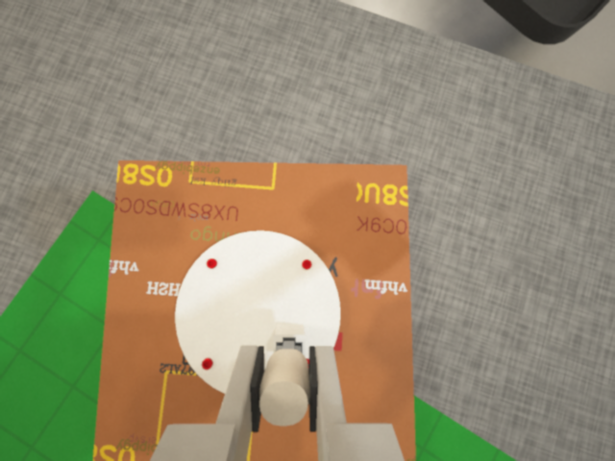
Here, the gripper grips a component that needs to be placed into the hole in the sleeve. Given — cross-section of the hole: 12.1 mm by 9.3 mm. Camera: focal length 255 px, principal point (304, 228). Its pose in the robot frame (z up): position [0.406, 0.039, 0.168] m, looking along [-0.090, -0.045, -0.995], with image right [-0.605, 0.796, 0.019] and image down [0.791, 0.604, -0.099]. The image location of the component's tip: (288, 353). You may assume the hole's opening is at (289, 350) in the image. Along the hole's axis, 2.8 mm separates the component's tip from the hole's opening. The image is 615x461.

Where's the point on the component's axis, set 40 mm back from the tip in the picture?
(284, 401)
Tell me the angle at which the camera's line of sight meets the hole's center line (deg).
20°
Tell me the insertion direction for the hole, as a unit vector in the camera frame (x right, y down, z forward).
[-0.02, 0.10, 0.99]
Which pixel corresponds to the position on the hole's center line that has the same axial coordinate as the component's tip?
(288, 352)
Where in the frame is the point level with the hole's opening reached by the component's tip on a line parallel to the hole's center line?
(289, 350)
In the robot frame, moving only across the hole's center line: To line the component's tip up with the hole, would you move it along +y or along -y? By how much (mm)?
-y, 0.1 mm
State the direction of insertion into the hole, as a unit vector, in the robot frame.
[0.00, 0.00, -1.00]
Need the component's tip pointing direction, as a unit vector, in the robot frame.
[0.01, 0.00, -1.00]
